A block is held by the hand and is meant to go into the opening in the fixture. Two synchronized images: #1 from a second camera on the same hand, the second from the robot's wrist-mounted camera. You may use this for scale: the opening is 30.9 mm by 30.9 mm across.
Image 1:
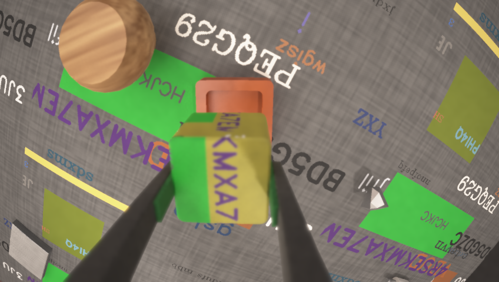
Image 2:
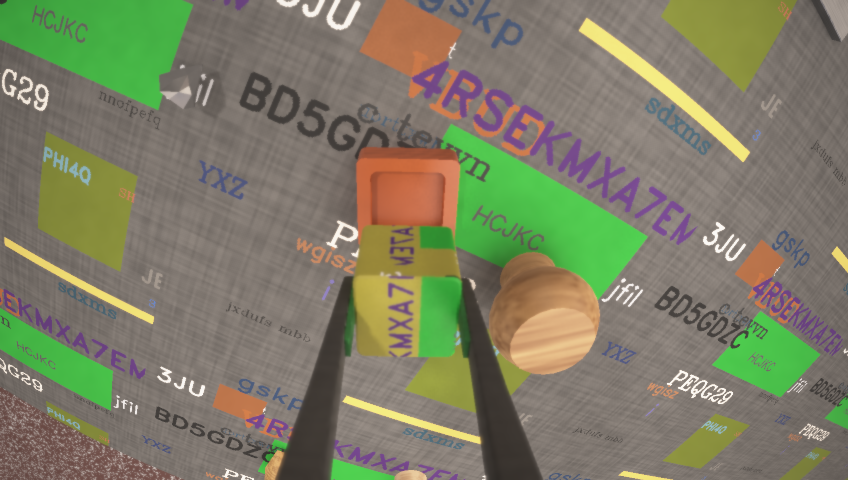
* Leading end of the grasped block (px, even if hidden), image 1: (227, 148)
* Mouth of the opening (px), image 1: (234, 118)
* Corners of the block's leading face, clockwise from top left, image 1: (191, 113), (264, 114), (262, 180), (195, 178)
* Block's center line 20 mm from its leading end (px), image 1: (223, 169)
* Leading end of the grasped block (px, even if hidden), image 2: (406, 263)
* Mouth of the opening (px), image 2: (407, 206)
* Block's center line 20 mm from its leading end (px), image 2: (406, 298)
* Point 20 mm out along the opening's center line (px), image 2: (407, 228)
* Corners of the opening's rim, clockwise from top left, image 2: (370, 171), (446, 172), (441, 238), (370, 237)
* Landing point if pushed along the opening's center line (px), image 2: (406, 205)
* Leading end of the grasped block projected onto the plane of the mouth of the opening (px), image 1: (234, 118)
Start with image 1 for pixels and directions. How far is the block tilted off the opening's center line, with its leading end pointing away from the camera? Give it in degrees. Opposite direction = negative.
0
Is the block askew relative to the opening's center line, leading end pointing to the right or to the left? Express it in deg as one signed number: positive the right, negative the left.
0
